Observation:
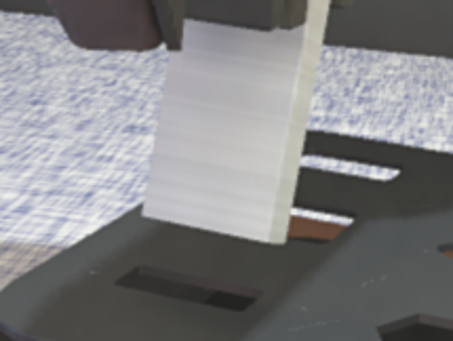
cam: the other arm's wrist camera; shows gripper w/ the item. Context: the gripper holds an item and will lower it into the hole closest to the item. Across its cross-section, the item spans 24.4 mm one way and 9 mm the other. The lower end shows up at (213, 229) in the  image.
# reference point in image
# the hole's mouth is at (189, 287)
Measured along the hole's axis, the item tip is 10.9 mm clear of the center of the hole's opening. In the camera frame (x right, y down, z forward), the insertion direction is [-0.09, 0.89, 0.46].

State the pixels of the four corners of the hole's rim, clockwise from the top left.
(110, 284), (139, 264), (266, 291), (242, 312)
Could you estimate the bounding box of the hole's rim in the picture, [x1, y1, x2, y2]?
[110, 264, 266, 312]
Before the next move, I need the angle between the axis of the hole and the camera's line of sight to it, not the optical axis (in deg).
66°
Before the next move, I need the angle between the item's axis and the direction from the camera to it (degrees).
87°
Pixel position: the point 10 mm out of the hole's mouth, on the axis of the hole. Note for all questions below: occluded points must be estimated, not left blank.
(188, 236)
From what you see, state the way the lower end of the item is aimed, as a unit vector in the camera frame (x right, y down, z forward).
[-0.20, 0.97, 0.12]
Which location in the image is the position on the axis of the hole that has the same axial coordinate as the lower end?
(188, 231)
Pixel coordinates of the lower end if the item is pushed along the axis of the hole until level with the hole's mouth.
(213, 285)
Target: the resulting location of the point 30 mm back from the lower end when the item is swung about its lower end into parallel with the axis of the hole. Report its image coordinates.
(214, 60)
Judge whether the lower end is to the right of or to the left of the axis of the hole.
Right
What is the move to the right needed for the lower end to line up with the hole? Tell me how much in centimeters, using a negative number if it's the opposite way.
-0.43
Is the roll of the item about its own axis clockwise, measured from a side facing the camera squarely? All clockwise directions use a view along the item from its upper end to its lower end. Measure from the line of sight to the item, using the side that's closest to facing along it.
Yes
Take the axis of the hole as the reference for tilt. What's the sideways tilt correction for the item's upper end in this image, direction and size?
Left, 10°
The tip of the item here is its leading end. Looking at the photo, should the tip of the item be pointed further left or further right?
It should be pointed further right.
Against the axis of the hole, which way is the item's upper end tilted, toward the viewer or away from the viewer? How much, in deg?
Away, 19°
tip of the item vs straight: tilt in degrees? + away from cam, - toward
-19°
